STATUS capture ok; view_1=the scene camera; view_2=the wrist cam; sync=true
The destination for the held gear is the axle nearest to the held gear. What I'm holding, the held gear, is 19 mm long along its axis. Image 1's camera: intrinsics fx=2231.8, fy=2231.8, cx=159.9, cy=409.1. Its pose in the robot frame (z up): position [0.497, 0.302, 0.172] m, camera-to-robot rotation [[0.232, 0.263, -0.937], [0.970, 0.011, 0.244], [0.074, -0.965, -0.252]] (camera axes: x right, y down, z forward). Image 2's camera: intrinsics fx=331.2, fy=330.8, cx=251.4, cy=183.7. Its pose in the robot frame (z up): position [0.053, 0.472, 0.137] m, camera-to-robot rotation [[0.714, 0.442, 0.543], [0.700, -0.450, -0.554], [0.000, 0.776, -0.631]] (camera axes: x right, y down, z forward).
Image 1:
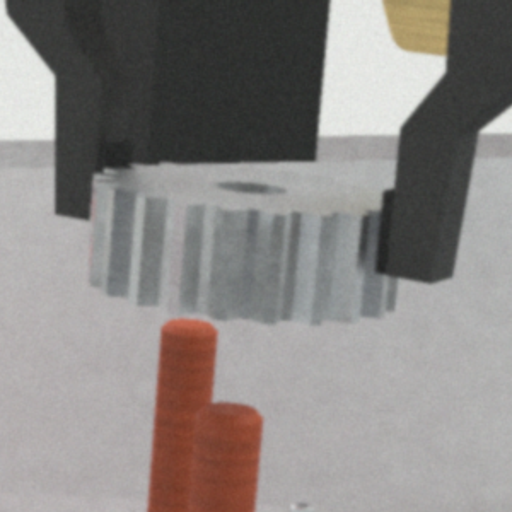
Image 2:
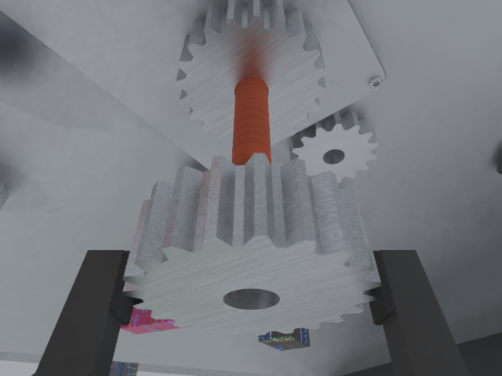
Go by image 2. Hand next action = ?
It's lined up and straight, so guide it straight on.
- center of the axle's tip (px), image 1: (230, 408)
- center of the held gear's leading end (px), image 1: (241, 291)
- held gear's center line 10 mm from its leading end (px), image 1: (246, 238)
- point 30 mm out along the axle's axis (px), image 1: (244, 252)
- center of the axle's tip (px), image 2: (251, 167)
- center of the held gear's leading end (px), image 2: (251, 229)
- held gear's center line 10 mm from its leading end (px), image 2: (251, 263)
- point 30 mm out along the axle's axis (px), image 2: (251, 254)
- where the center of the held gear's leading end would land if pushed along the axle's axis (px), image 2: (251, 167)
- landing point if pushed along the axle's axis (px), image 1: (231, 408)
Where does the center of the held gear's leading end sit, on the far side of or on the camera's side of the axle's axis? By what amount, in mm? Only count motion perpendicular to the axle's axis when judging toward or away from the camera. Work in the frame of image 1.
0 mm
